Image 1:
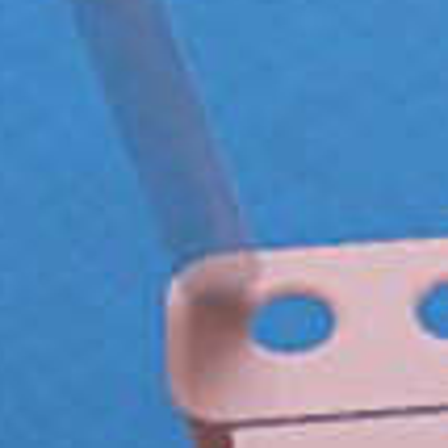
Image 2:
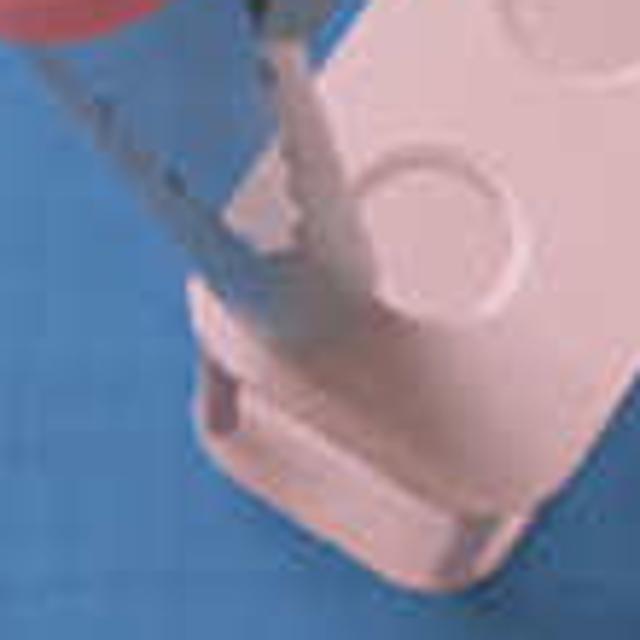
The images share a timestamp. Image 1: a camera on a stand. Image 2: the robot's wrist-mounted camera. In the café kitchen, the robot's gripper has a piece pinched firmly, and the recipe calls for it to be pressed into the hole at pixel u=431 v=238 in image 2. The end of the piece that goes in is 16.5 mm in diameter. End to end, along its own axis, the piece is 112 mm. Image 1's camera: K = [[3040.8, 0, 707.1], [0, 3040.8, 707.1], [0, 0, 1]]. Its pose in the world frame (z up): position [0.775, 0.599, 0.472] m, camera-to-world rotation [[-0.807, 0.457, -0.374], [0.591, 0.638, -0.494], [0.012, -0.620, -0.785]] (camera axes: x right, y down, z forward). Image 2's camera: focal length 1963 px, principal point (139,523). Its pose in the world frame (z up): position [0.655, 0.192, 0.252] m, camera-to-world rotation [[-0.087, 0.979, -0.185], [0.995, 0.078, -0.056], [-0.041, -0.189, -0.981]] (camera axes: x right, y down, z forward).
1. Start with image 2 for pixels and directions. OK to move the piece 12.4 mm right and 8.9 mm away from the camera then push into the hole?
Not yet. Swing the piece's top 7° right and 8° away from the camera, pivoting on its tip. Then make that move, and guide it straight in.
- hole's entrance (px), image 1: (291,320)
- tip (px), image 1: (223,280)
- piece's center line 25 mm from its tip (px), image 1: (185,181)
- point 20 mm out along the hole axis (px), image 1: (281,245)
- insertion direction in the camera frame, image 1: [-0.01, 0.62, 0.78]
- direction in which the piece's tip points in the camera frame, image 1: [0.17, 0.65, 0.74]
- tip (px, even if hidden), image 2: (300,279)
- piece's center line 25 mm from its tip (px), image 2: (268,224)
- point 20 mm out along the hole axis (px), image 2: (453,169)
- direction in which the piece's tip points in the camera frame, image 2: [0.20, 0.08, 0.98]
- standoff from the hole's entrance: 4.1 mm
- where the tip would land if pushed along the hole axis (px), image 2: (298,291)
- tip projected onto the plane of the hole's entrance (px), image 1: (225,295)
